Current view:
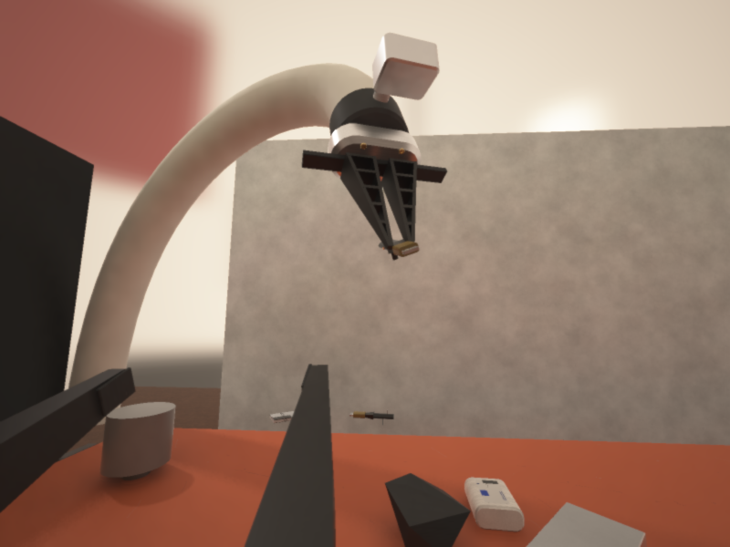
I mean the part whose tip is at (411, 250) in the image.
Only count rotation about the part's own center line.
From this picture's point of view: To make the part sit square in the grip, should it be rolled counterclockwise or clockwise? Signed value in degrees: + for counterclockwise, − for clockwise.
-21
